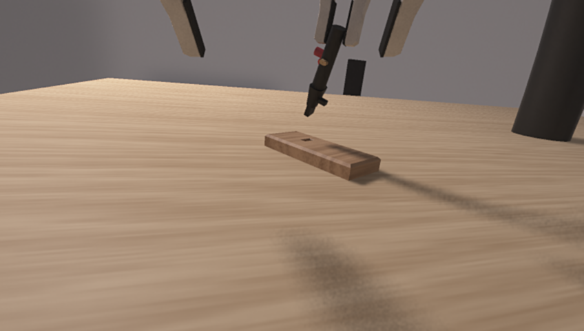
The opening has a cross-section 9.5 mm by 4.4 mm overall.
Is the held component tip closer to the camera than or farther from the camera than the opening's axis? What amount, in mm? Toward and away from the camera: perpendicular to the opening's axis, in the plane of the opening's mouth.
Hard to tell from this view: somewhere between 8.0 mm closer and 6.0 mm farther. I'd look again from closer, or from another side.
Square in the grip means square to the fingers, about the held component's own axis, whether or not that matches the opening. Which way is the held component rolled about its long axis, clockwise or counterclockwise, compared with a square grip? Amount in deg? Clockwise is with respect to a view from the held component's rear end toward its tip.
Hard to tell from this view: probably between 31° clockwise and 8° counterclockwise. A closer look or another angle would help.
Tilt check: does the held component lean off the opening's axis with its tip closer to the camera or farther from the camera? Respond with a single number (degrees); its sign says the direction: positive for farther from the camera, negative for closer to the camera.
+23
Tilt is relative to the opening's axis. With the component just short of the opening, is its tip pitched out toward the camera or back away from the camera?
Back away from the camera
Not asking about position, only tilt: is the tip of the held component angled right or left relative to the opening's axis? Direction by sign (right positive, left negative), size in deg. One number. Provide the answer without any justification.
-12
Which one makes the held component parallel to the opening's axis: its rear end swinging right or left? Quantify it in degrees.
12° left
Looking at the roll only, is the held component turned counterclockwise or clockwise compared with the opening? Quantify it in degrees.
Unclear from this view: probably between 10° clockwise and 29° counterclockwise. A closer look or another angle would help.
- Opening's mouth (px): (307, 139)
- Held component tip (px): (308, 114)
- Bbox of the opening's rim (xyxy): [301, 138, 313, 141]
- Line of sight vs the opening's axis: 76°
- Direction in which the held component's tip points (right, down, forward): [-0.25, 0.70, 0.67]
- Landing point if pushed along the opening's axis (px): (305, 139)
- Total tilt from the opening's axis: 26°
